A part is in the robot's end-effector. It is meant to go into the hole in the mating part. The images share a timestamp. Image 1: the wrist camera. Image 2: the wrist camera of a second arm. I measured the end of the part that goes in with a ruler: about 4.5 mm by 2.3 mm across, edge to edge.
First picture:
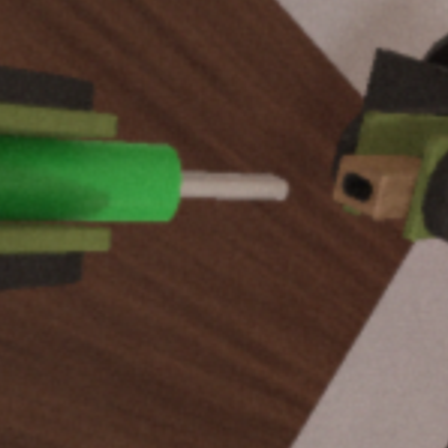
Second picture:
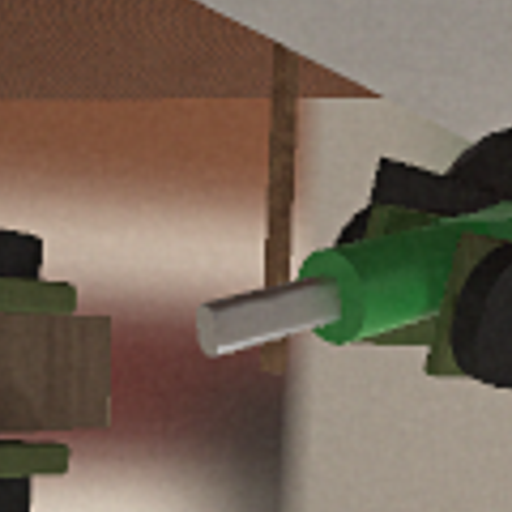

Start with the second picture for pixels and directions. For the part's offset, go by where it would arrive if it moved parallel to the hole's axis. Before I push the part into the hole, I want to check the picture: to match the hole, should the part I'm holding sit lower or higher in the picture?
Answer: lower
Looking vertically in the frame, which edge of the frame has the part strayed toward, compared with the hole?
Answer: The top edge
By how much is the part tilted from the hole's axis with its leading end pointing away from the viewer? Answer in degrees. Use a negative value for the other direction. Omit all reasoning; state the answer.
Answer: +1.0
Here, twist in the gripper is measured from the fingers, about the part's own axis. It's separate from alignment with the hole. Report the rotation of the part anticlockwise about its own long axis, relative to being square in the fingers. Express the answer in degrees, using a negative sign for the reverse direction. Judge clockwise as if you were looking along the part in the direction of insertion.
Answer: -14.2
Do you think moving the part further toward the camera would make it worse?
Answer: Yes
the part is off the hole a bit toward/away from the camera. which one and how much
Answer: toward, 0.9 mm
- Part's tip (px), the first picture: [279, 187]
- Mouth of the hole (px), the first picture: [357, 187]
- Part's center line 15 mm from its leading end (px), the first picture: [150, 182]
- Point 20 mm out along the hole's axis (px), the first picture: [225, 191]
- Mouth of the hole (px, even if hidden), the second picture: [88, 371]
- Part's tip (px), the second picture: [206, 330]
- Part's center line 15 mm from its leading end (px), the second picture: [342, 294]
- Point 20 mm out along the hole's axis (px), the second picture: [296, 368]
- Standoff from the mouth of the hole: 9.7 mm
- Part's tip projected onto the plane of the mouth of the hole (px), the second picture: [96, 328]
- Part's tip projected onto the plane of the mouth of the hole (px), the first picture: [338, 185]
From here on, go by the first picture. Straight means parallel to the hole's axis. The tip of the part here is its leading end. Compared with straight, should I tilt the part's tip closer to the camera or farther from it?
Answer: Farther from the camera.
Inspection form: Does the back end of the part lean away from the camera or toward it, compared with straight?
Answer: The back end leans 13.0° away from the camera.
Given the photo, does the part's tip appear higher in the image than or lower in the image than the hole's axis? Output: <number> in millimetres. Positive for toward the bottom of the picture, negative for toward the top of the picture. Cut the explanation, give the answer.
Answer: -0.3
